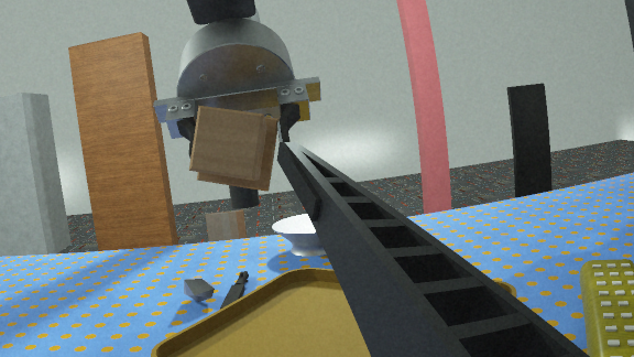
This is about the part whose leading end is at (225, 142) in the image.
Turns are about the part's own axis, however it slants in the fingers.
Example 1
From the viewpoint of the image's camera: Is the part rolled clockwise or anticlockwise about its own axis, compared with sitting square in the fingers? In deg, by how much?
15.8° clockwise
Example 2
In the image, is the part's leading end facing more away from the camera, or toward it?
toward
